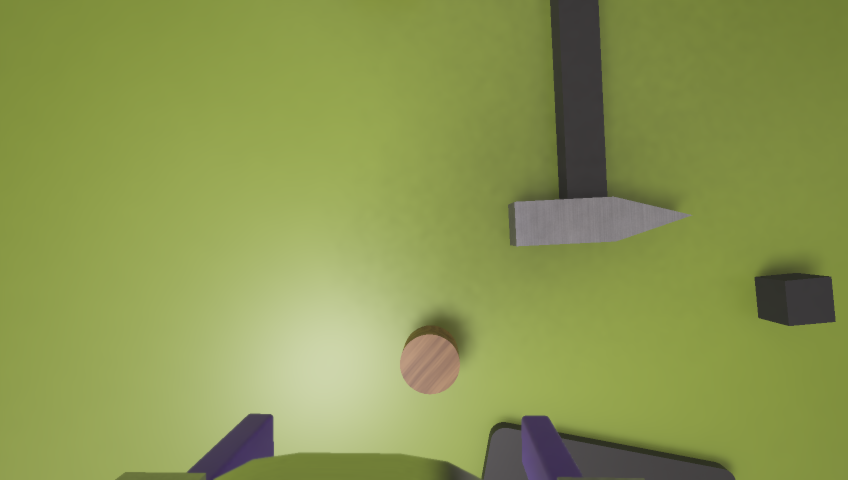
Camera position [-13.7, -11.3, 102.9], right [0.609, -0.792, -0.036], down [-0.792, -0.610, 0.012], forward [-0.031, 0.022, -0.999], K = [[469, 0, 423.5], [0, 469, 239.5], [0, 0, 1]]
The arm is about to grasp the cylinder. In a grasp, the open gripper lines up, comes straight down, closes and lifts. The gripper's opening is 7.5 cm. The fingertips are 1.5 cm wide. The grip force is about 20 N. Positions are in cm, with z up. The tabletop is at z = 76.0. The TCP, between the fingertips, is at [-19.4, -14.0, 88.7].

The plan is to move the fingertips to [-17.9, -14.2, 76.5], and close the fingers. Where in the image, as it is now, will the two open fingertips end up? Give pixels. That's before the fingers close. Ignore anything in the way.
[369, 325] and [502, 325]

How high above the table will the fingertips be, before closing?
0.5 cm

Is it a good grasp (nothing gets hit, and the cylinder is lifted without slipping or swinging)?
No.
